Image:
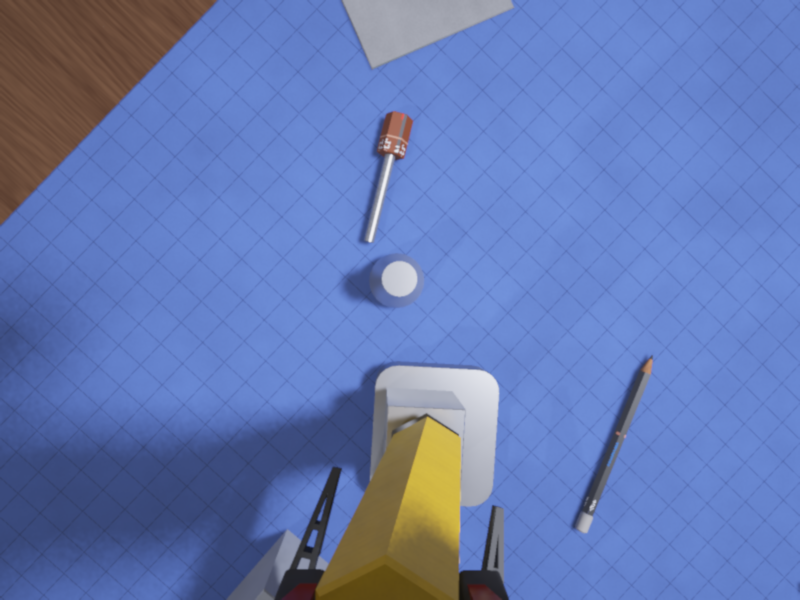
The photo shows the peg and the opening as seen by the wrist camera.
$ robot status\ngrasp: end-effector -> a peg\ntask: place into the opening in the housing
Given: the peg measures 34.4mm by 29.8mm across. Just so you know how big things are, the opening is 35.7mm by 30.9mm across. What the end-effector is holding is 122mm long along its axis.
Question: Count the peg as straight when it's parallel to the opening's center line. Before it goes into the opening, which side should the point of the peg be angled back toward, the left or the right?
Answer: It should be angled back toward the left.
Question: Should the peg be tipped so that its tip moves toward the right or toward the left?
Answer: Its tip should move toward the left.
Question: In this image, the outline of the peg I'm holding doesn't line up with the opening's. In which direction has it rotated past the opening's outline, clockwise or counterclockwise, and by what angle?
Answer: Counterclockwise, 2.8°.
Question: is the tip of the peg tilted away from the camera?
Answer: yes
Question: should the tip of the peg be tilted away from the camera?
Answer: no
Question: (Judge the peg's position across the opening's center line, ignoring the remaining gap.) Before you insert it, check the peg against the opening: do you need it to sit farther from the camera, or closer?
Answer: Farther
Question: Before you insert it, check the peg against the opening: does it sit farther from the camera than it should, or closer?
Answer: Closer
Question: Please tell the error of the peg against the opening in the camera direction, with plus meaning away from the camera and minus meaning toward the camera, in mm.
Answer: -0.9 mm
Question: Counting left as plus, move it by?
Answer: 0.8 mm
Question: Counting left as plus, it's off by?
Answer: -0.8 mm
